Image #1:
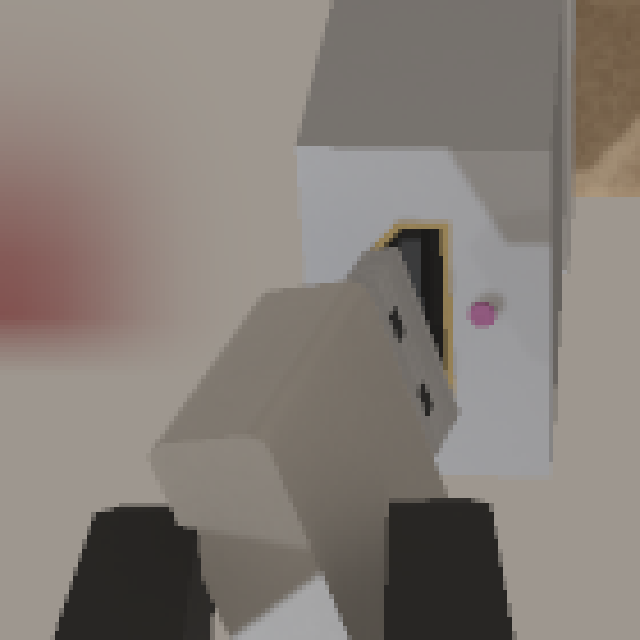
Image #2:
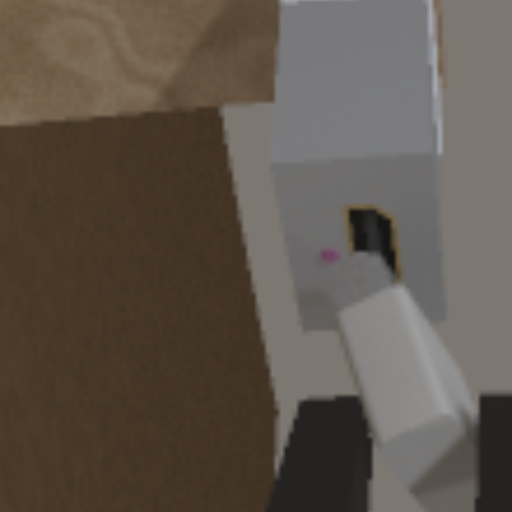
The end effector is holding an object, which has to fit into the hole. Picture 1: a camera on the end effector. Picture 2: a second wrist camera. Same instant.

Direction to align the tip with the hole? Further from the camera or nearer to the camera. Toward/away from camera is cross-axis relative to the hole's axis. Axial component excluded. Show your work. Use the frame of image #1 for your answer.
Image #1: tip at (402, 332), hole at (411, 311)
Image #2: tip at (377, 286), hole at (374, 251)
Let g be the gap along the axis, d the offset away from image #1's camera, and s the offset to the right in image #1
s ≈ -0.4 mm
In image #1 it looks 1.6 mm out along the axis: 0.56 g + 0.83 d = 1.6
In image #2 it looks 4.0 mm out along the axis: 0.73 g - 0.68 d - 0.05 s = 4.0
Solving: g = 4.5 mm, d = -1.1 mm
Answer: further
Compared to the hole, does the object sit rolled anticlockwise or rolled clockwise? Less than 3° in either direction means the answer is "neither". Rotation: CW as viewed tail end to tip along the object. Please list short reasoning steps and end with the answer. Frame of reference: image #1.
Across its tip, its midline runs from (370, 248) to (433, 413)
Matched to the hole, that would run from (398, 248) to (405, 412)
So it's rolled about 17° anticlockwise
Answer: anticlockwise
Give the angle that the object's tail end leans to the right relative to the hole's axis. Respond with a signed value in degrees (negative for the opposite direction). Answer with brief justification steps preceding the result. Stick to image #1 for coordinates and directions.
Tip at (402, 332)
20 mm back along its center line: (301, 498)
If it were straight, that would be at (375, 505)
The difference has a component of 74.8 px to the left
At about 15.58 px/mm, that's 74.8 / 15.58 = 4.8 mm
Its tail end leans asin(4.8 / 20) = 14° that way, so its tip points to the right
Answer: -14
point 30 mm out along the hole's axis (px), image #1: (371, 574)
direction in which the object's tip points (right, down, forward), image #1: [0.26, -0.55, 0.79]
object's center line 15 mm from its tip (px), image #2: (413, 384)
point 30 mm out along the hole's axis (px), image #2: (377, 464)
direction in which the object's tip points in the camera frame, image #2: [-0.35, -0.72, 0.60]
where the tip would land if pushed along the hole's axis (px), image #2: (377, 257)
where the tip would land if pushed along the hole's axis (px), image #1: (407, 298)
